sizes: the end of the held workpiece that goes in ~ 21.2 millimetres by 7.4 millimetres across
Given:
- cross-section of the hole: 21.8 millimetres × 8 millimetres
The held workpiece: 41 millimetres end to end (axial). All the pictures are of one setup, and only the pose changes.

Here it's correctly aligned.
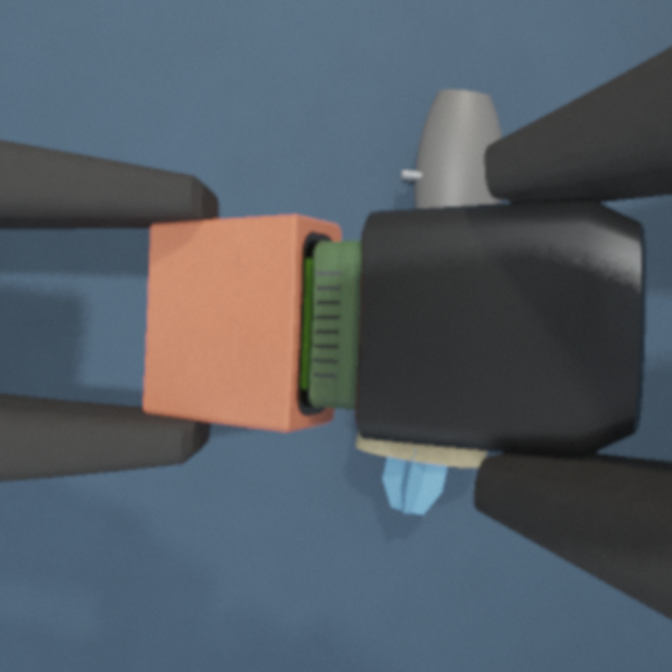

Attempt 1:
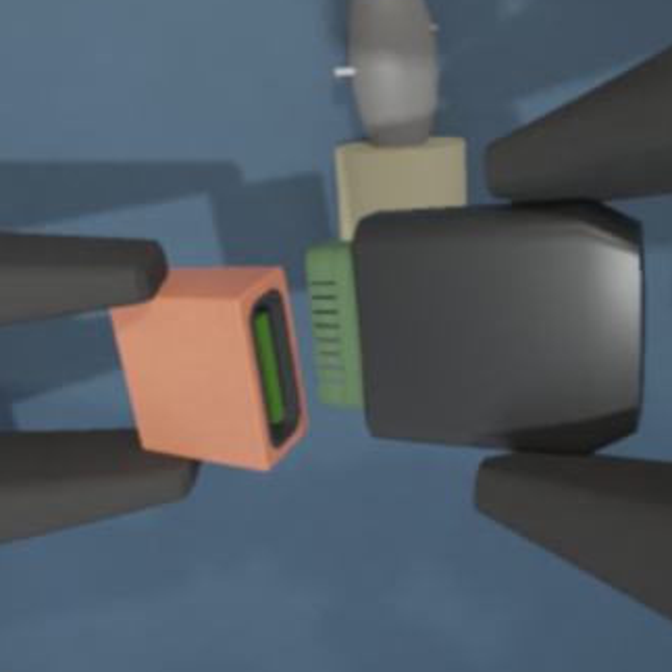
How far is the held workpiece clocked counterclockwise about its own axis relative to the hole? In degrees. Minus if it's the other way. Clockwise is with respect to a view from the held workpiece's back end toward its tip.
-7

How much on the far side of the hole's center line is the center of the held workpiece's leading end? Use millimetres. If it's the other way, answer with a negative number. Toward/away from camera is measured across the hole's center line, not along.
-7.4

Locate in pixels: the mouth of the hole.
(276, 370)

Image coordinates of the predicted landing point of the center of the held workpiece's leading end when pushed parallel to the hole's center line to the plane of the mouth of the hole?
(253, 321)
